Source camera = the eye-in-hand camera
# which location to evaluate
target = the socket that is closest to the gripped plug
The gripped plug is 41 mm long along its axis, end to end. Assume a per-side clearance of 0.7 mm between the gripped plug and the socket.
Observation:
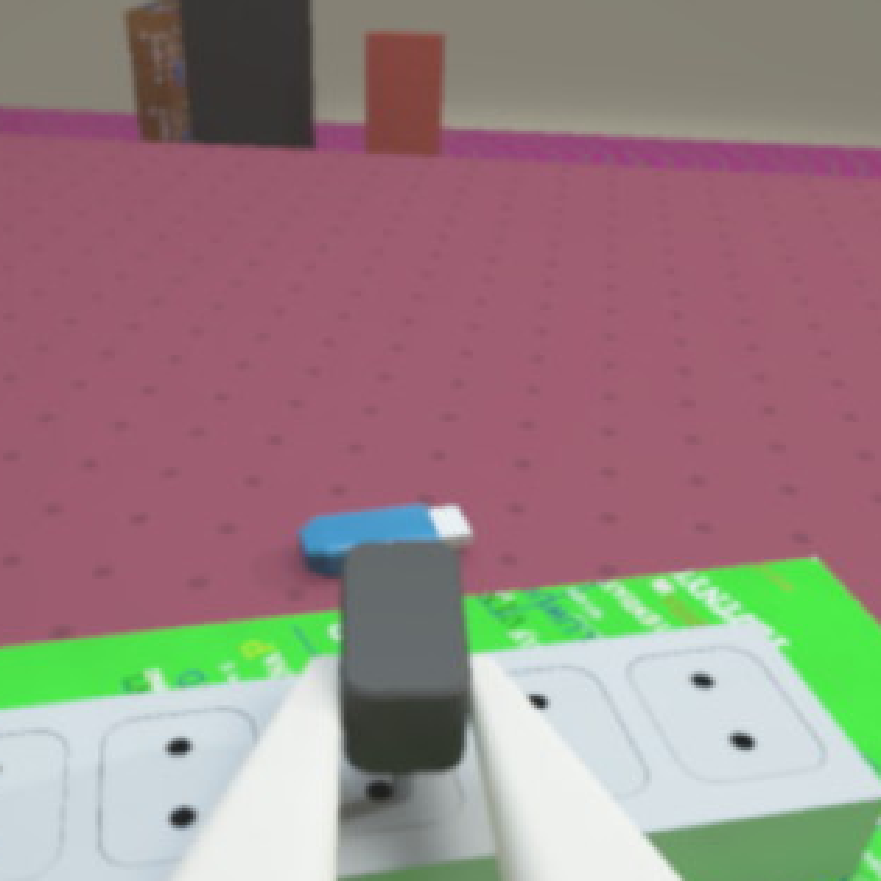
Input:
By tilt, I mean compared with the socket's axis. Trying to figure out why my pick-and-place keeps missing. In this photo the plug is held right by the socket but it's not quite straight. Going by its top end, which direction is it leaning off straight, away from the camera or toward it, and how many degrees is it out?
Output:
Toward the camera, 6°
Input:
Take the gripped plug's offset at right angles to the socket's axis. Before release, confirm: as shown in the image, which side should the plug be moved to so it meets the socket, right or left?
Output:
Left
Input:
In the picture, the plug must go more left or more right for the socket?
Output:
More left
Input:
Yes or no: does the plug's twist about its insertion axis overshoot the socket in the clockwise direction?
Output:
Yes
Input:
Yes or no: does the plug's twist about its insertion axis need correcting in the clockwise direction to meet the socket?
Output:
No
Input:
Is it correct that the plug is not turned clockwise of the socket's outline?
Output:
No
